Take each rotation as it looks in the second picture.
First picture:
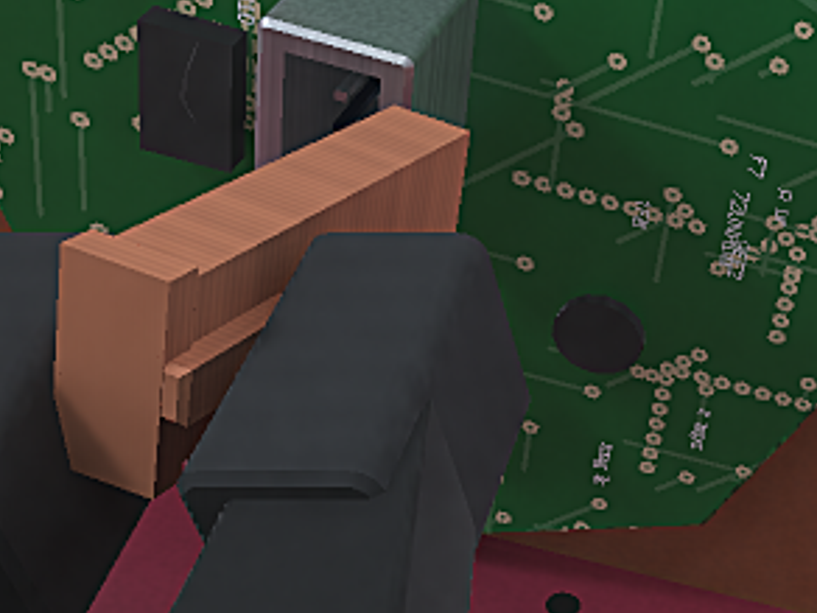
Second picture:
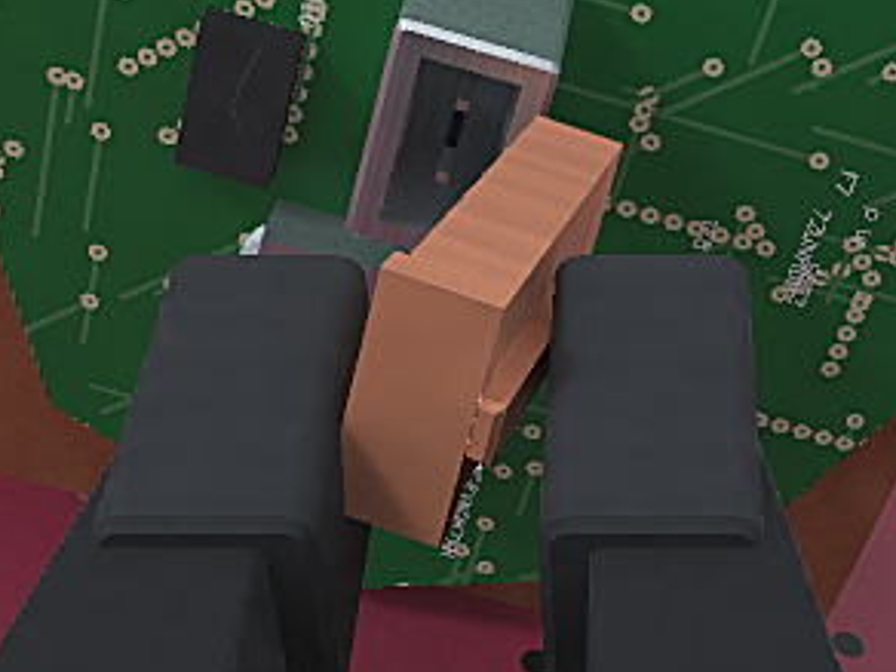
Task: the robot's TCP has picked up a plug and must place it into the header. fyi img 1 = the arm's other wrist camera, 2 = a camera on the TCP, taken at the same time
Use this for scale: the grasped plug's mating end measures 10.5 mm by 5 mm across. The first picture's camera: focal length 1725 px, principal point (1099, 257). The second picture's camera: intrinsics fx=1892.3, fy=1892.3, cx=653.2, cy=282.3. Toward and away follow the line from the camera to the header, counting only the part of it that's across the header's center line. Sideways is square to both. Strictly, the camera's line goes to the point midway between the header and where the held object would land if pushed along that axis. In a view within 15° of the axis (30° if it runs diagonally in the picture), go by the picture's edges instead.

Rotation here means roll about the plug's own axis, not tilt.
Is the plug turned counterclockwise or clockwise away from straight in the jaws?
Clockwise
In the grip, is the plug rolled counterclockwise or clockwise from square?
Clockwise
